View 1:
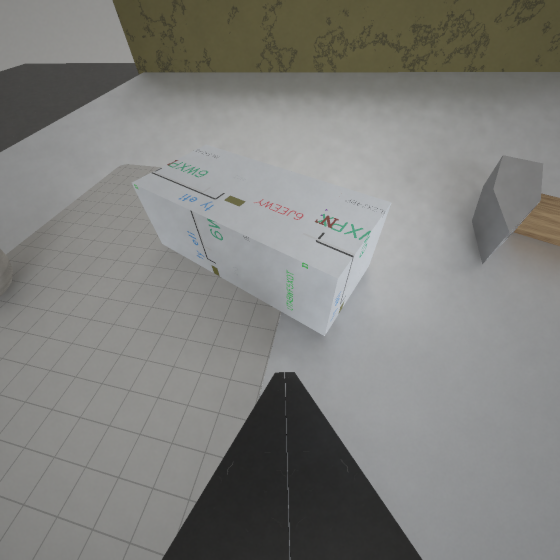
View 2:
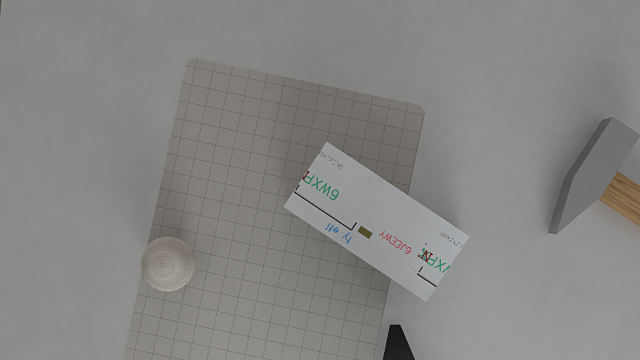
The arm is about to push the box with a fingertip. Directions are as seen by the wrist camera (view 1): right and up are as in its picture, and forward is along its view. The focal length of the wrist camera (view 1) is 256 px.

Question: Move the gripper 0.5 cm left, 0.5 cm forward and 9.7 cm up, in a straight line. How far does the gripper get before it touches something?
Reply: About 5.4 cm

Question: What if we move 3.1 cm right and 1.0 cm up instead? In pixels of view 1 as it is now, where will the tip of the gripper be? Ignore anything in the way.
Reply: (342, 358)

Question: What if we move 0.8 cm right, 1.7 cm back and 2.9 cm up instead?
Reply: (302, 328)

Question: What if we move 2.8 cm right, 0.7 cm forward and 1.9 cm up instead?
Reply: (334, 338)

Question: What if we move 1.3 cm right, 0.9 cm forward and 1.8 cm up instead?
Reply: (307, 337)
